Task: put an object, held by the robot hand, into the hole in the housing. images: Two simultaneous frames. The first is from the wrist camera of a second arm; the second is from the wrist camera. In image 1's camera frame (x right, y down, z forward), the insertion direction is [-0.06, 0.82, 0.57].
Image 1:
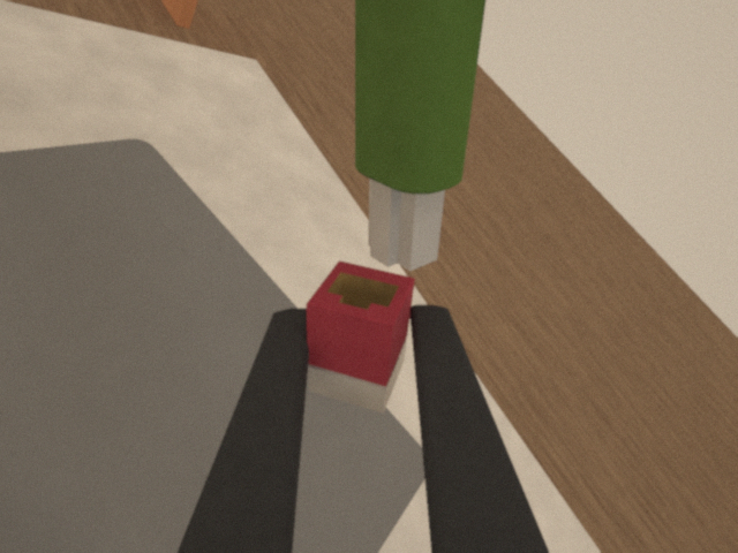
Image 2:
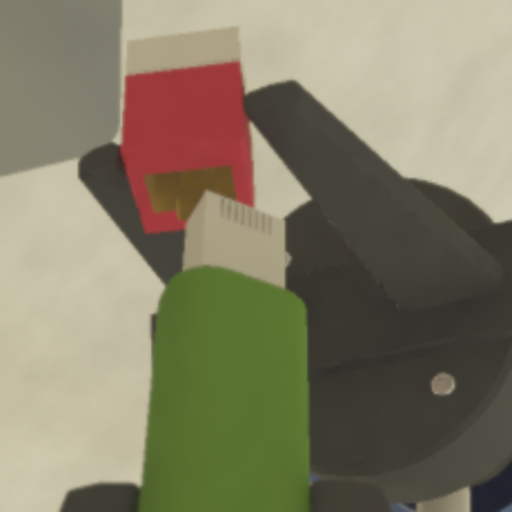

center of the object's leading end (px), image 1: [401, 253]
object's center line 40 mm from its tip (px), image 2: [226, 481]
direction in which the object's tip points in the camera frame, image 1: [-0.02, 0.84, 0.54]
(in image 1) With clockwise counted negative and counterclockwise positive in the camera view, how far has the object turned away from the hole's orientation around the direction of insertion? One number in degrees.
-33°
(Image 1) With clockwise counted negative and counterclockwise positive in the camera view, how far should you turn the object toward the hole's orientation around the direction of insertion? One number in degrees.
+33°
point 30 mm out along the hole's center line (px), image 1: [372, 134]
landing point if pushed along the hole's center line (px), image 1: [397, 291]
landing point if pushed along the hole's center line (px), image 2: [234, 174]
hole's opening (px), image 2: [191, 189]
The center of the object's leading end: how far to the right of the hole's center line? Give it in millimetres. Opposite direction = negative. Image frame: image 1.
6.7
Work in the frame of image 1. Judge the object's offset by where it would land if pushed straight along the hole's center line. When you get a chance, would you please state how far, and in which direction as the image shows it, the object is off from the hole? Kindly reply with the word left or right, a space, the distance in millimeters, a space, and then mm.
right 6.7 mm
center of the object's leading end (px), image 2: [235, 220]
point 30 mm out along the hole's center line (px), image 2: [190, 361]
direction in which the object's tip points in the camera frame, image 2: [0.03, -0.85, 0.53]
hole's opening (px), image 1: [363, 288]
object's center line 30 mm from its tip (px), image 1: [413, 77]
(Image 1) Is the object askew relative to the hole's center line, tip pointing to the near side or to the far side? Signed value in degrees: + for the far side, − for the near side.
-2
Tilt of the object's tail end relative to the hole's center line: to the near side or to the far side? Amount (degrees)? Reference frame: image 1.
far side, 2°
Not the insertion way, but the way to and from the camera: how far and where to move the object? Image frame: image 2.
2.7 mm farther from the camera
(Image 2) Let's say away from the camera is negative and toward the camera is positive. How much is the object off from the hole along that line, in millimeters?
+2.7 mm
